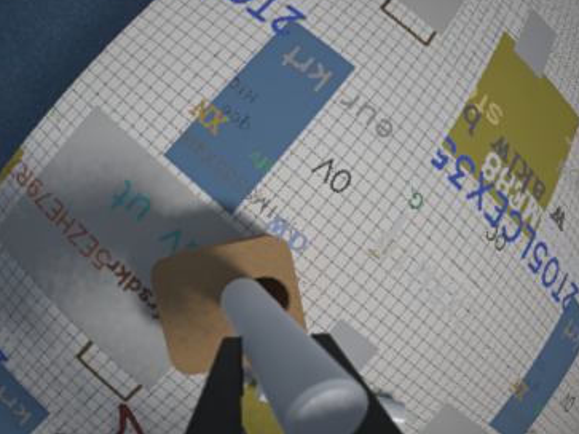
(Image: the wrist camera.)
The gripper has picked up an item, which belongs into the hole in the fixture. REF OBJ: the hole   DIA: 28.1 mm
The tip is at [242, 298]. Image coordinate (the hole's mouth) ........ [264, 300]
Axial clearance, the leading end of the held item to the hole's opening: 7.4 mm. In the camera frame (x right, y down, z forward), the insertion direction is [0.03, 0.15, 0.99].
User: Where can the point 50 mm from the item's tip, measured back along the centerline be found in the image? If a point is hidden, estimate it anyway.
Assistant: [265, 332]

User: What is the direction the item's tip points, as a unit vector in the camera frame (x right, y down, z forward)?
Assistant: [-0.16, 0.05, 0.99]

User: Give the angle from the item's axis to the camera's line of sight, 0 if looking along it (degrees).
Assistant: 21°

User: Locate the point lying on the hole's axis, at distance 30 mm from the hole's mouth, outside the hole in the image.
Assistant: [269, 312]

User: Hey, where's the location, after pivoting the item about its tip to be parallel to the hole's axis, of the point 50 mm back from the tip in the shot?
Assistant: [243, 322]

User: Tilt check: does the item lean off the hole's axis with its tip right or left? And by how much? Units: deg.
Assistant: Left, 11°

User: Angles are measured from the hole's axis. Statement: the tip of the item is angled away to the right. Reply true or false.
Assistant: false

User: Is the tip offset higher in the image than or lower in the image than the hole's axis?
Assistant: Higher

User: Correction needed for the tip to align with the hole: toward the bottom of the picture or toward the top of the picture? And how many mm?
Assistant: Down, 2.6 mm

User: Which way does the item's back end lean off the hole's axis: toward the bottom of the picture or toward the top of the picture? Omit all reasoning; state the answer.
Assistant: Down

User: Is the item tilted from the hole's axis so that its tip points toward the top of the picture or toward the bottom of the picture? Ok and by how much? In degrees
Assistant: Up, 6°

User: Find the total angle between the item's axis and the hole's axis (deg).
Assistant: 12°
